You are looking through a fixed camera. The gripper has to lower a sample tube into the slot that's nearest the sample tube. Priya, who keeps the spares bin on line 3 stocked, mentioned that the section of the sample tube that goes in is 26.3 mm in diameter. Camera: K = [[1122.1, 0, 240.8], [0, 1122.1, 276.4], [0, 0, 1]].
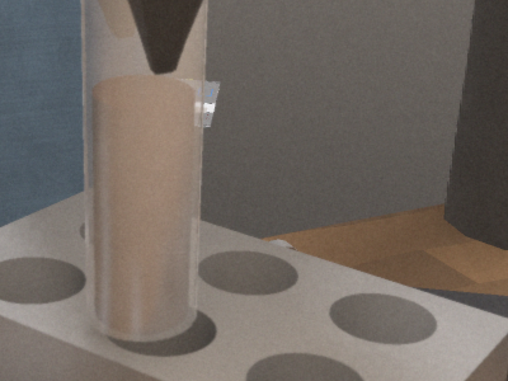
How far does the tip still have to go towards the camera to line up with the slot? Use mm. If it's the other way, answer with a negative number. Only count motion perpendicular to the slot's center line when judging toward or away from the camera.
1
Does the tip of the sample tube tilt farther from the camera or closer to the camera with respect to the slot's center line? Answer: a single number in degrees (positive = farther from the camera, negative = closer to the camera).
3
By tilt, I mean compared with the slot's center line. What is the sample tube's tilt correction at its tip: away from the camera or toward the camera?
The tip needs 3° toward the camera.
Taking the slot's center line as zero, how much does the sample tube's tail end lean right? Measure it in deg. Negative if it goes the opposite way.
-1
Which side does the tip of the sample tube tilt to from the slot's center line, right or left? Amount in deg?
1 degree right
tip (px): [141, 315]
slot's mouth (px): [160, 328]
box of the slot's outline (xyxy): [103, 301, 216, 356]
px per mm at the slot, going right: 4.1
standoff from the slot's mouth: 3 mm
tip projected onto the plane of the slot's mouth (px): [141, 326]
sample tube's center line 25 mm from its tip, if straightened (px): [145, 220]
